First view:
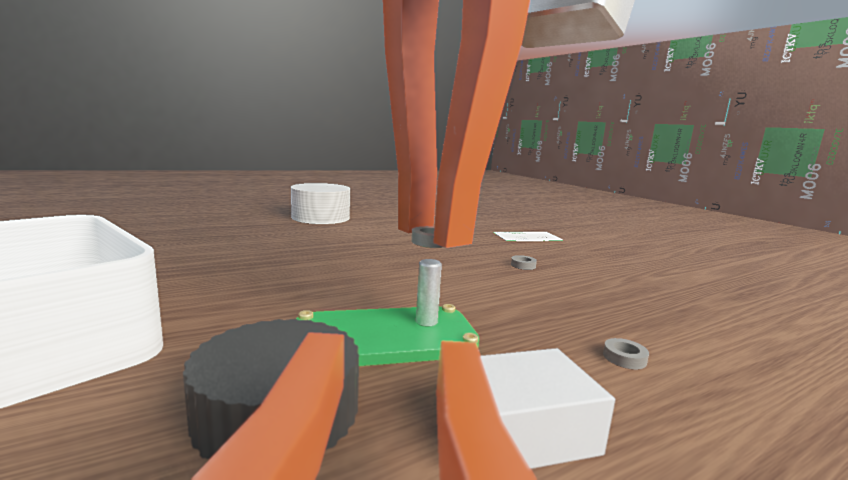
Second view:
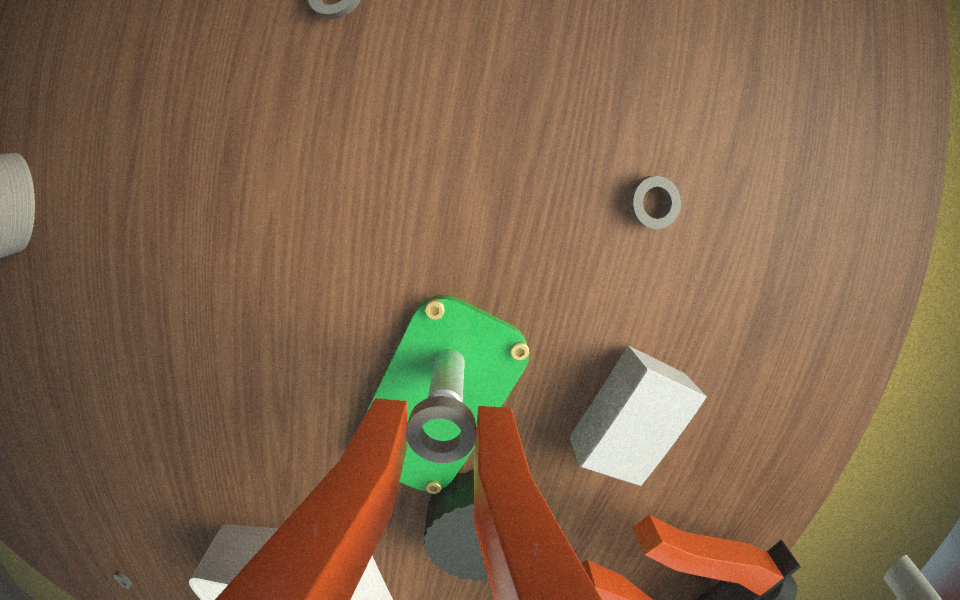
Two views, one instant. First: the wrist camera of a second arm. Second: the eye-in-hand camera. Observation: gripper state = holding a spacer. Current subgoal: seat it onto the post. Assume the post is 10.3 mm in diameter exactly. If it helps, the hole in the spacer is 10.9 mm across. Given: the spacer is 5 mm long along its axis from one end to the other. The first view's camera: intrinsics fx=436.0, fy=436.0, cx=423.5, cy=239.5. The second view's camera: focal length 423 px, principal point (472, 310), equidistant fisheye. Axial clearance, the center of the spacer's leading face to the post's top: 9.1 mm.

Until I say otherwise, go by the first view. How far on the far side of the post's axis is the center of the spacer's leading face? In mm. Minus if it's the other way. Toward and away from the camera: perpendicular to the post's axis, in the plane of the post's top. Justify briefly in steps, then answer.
The first view: leading end at (431, 242), post at (430, 261)
The second view: leading end at (442, 424), post at (444, 406)
Let g be the gap along the axis, d the offset away from the first view's camera, and s the offset to the right in the first view
s ≈ -0.2 mm
In the first view it looks 8.6 mm out along the axis: 0.95 g + 0.3 d = 8.6
In the second view it looks 0.0 mm across the axis (right is positive): -0.81 d + 0.59 s = 0.0
Solving: g = 9.1 mm, d = -0.1 mm
=> -0.1
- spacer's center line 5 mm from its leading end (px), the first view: (432, 231)
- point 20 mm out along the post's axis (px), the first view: (433, 218)
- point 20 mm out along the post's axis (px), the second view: (439, 448)
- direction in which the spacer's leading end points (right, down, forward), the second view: [0.01, -0.31, 0.95]
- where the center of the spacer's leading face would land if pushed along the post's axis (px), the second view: (444, 406)
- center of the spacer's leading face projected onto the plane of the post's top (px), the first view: (430, 262)
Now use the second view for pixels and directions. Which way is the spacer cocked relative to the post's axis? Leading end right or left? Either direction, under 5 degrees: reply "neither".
neither
